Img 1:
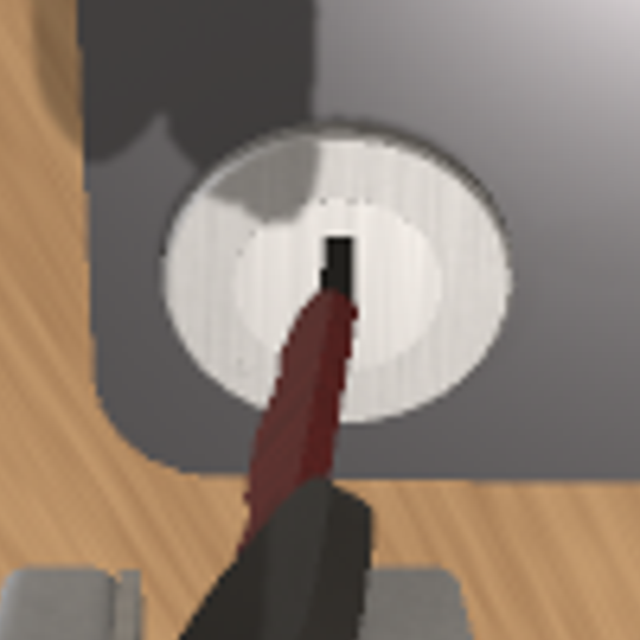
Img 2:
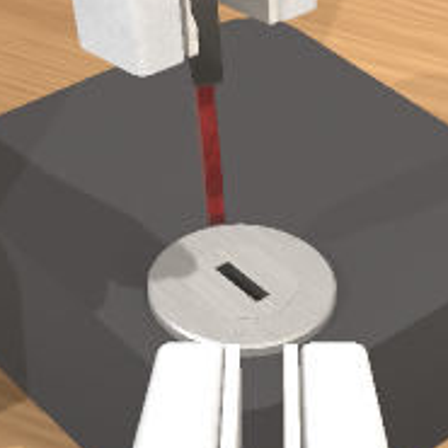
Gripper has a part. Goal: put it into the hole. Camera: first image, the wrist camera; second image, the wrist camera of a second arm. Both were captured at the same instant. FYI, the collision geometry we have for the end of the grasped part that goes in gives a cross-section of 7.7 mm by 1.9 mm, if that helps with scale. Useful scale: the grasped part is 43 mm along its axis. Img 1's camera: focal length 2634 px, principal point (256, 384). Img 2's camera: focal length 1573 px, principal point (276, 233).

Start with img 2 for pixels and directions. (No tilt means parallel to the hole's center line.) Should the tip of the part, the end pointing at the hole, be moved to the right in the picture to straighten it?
No

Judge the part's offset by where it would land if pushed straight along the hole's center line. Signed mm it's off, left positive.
3.4 mm

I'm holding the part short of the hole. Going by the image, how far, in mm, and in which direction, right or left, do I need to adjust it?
3.4 mm, right

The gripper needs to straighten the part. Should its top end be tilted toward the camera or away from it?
away

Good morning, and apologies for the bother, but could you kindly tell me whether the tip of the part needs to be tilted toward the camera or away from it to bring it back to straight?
Toward

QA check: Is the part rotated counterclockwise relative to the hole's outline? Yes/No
No

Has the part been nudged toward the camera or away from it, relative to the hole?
Away from it
